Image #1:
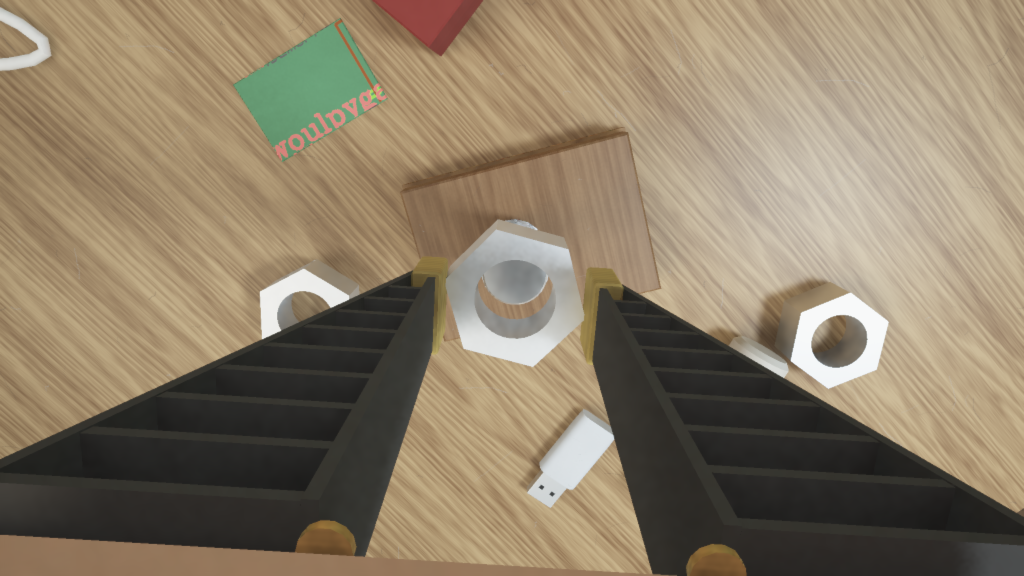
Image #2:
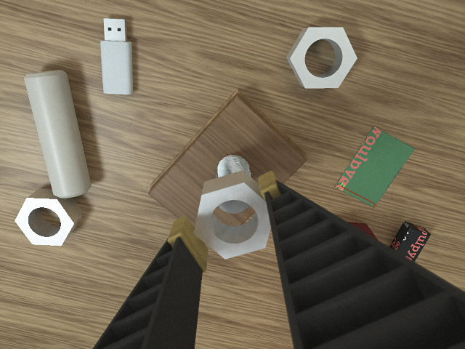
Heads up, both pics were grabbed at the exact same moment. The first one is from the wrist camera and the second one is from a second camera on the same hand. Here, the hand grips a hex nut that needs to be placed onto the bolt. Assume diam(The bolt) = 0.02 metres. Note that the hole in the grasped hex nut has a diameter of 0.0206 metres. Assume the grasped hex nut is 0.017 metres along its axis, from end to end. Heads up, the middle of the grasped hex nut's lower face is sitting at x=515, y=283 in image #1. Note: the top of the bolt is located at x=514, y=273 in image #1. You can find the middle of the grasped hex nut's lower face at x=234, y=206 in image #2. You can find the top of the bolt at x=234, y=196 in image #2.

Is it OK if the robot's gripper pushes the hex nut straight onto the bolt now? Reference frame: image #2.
Yes. It's lined up and straight, so guide it straight on.
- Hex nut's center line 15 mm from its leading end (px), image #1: x=515, y=297
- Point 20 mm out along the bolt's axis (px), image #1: x=515, y=291
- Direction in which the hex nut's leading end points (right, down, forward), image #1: [0.00, -0.25, 0.97]
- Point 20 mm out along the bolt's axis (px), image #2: x=234, y=213
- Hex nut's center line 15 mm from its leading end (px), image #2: x=234, y=220
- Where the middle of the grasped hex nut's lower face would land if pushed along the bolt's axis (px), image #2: x=234, y=196
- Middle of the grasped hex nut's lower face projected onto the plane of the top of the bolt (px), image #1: x=515, y=273
